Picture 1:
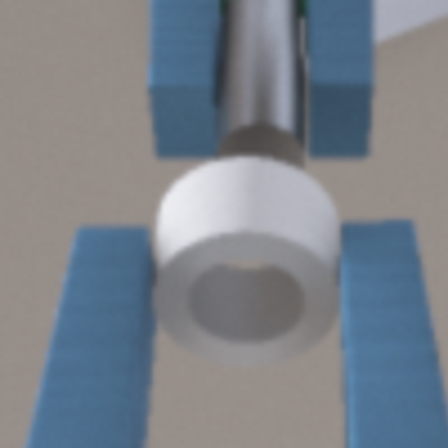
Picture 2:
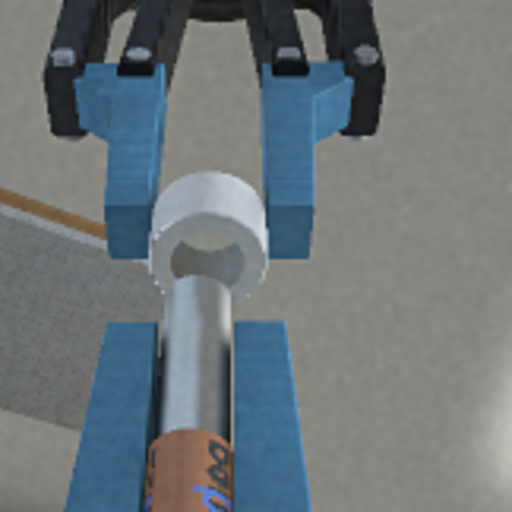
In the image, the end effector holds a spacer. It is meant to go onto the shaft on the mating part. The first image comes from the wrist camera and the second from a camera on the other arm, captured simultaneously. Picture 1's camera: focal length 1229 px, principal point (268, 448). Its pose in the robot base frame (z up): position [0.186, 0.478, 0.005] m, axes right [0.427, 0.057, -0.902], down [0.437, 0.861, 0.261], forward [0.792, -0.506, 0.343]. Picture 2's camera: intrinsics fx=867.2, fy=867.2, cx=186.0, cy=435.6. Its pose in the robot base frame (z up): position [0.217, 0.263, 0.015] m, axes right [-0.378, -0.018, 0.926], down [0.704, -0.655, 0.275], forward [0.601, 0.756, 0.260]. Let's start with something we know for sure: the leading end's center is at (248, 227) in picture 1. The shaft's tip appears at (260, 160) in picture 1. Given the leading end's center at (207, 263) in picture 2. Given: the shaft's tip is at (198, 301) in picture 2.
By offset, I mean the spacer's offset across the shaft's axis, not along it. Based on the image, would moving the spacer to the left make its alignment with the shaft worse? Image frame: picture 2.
No
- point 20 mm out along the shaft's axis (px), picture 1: (258, 283)
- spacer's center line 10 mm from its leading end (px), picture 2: (208, 227)
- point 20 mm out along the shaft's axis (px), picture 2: (201, 225)
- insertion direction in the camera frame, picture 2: [-0.04, 0.75, -0.66]
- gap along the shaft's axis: 10.4 mm
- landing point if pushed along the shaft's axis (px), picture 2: (206, 305)
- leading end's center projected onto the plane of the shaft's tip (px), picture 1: (249, 166)
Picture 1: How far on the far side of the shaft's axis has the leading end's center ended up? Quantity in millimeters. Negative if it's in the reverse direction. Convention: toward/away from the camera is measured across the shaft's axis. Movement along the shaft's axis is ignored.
0.9
